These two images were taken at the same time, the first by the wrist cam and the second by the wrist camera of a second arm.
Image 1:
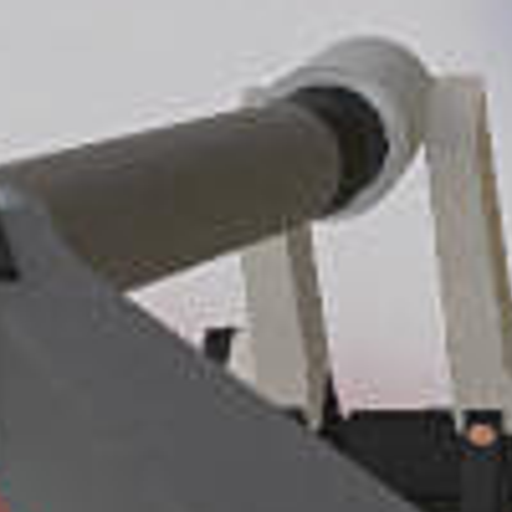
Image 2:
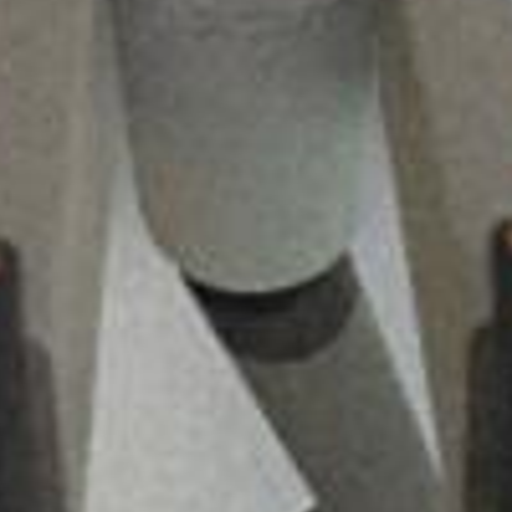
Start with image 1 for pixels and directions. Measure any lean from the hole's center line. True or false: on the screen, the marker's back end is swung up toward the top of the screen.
True
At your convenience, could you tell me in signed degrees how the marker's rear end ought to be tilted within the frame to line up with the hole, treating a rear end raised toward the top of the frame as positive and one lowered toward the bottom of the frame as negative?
-2°
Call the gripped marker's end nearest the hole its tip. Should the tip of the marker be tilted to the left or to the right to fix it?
The tip should be tilted to the left.
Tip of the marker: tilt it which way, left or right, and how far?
12° to the left
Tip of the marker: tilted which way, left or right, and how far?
12° to the right
